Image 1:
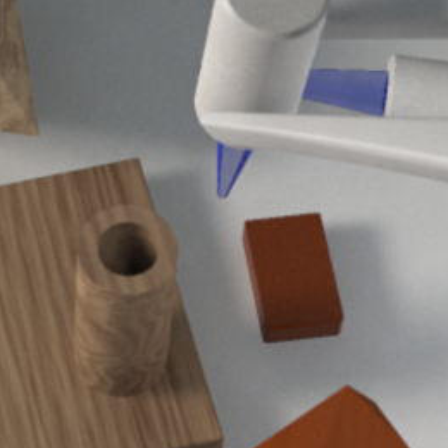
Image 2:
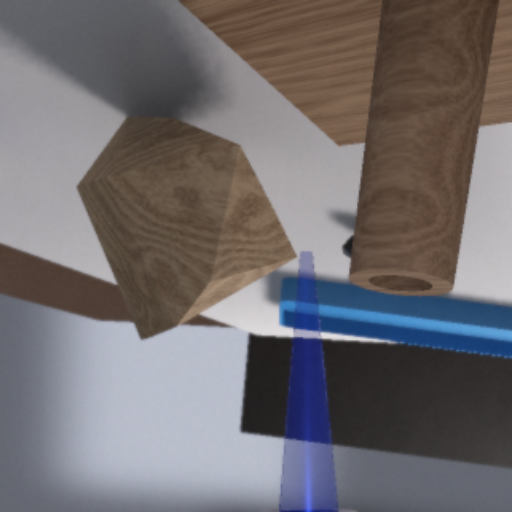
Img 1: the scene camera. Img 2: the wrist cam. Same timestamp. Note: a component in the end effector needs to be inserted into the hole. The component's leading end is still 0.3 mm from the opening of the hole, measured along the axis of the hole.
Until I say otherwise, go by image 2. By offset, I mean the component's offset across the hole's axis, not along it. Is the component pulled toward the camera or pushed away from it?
pulled
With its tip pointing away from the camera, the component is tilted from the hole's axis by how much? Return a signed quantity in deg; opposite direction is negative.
4
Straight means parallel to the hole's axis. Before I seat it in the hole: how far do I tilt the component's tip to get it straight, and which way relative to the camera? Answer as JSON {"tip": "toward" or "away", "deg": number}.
{"tip": "toward", "deg": 4}
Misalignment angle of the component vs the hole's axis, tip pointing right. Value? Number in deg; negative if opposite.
-7
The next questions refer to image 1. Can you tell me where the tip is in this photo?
(222,193)
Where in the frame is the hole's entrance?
(127,249)
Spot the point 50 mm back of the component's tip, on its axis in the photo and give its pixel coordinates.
(246,98)
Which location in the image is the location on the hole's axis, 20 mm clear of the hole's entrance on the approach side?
(131,202)
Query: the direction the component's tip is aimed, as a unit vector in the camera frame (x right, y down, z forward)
[-0.03, 0.47, 0.88]
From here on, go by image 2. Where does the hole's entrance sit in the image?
(400,283)
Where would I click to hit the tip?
(306,253)
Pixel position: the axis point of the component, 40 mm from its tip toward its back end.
(308,475)
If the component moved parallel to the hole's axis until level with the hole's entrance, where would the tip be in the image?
(306,251)
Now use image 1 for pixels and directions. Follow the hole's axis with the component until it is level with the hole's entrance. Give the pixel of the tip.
(222,194)
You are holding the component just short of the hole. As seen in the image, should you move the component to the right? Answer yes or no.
No
